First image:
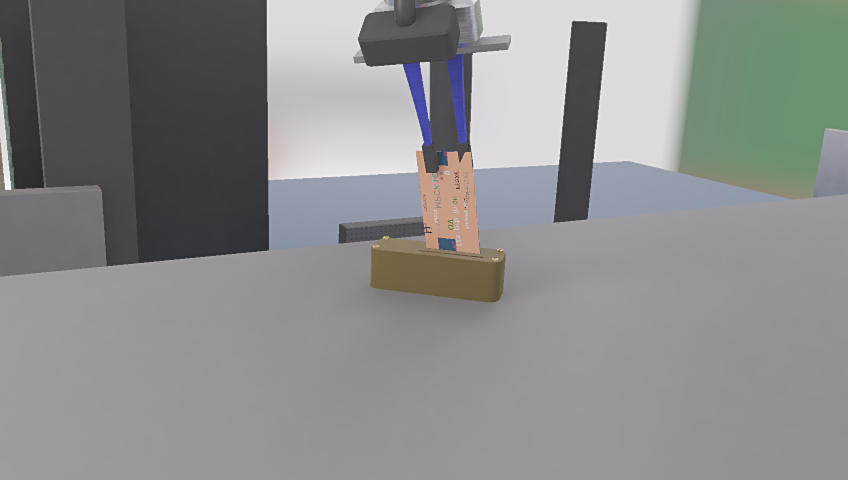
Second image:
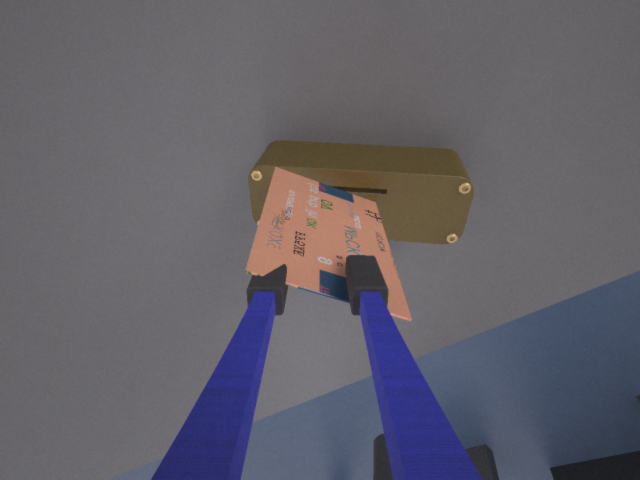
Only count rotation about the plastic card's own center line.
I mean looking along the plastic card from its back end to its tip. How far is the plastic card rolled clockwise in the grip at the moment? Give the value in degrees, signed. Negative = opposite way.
21
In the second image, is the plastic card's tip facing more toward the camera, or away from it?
away
